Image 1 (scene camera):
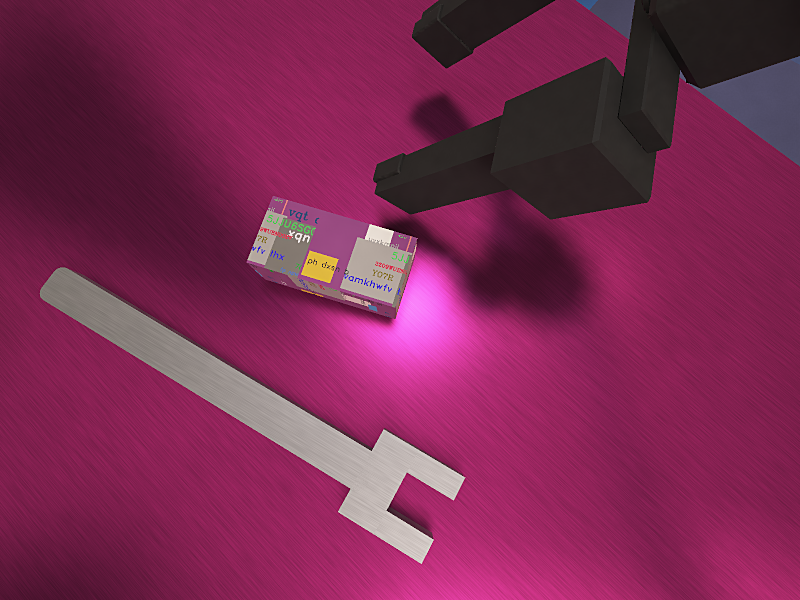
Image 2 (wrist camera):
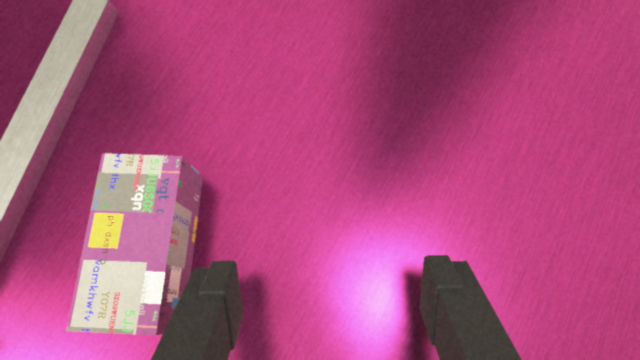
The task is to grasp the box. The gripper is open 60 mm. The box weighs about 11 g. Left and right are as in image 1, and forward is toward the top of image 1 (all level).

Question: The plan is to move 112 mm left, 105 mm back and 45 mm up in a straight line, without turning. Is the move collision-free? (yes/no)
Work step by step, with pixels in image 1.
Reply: Path of the gripper's tip: (413, 113) to (21, 345)
Height above the table: 22 mm to 67 mm
After 15 mm, a finger hits the box at (373, 226).
Answer: no
